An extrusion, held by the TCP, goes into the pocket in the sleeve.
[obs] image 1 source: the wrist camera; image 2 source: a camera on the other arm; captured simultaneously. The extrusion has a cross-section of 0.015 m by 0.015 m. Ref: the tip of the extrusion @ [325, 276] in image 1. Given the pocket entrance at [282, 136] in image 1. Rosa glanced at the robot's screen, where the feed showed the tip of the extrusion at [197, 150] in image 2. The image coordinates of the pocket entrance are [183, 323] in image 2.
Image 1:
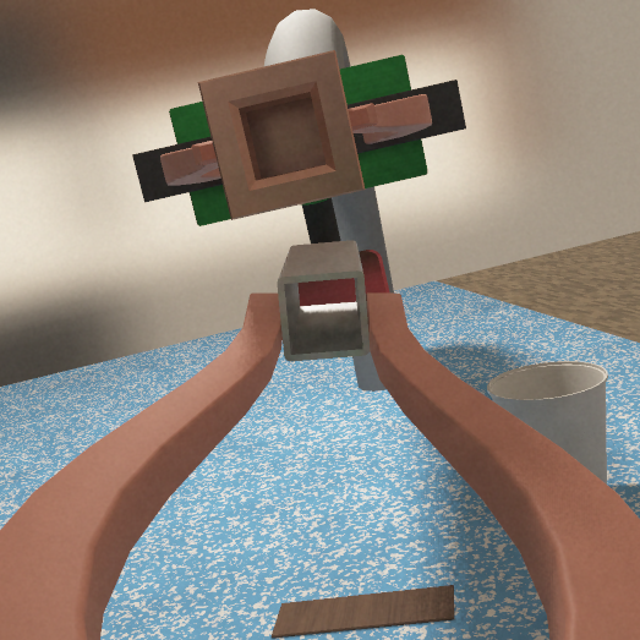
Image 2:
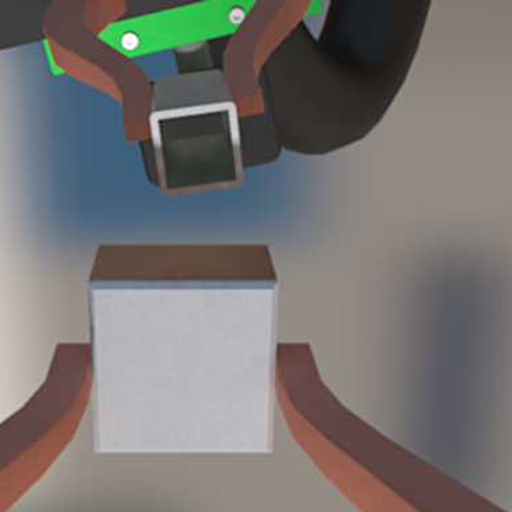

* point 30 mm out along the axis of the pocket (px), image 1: [274, 133]
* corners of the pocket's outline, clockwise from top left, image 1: [237, 107], [309, 91], [326, 164], [255, 181]
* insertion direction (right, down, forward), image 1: [0.00, -0.19, 0.98]
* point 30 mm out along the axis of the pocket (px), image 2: [183, 275]
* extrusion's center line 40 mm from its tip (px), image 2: [192, 112]
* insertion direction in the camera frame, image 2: [0.01, 0.38, -0.93]
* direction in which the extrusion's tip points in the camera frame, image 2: [0.02, 0.39, -0.92]
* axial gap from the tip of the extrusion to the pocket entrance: 2 mm
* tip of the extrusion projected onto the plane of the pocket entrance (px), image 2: [197, 152]
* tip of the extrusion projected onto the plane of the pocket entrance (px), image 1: [325, 275]
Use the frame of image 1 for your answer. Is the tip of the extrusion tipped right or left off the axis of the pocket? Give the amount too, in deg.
right, 0.4°
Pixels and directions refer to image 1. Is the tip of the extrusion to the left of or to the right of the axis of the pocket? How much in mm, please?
right, 10 mm
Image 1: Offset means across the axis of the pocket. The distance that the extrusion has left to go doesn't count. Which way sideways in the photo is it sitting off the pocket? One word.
right
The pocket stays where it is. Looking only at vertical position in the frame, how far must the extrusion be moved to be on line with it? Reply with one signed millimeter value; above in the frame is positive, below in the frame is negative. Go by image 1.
+30 mm
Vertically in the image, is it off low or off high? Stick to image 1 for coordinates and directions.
Low
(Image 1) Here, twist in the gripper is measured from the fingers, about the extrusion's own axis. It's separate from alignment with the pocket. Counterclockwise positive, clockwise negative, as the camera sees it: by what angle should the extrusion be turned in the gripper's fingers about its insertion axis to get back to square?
-5.0°
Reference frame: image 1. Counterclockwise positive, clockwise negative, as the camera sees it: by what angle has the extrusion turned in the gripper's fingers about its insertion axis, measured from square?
5.0°
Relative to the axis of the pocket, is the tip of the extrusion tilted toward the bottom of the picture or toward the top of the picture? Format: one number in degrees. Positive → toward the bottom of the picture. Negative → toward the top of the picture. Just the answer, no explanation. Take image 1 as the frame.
-1.3
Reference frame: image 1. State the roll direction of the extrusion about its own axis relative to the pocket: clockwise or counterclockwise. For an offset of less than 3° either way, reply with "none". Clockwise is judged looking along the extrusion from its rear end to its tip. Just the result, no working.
clockwise
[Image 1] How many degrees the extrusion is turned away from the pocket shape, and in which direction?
7.7° clockwise
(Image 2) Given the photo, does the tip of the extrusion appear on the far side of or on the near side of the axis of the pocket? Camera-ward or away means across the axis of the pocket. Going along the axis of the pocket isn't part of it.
near side
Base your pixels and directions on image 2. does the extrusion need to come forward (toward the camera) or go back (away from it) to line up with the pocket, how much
back, 32 mm
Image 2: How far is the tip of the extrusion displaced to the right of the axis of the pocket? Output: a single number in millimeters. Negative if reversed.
+3
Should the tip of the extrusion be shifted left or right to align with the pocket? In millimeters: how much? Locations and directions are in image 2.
left, 3 mm
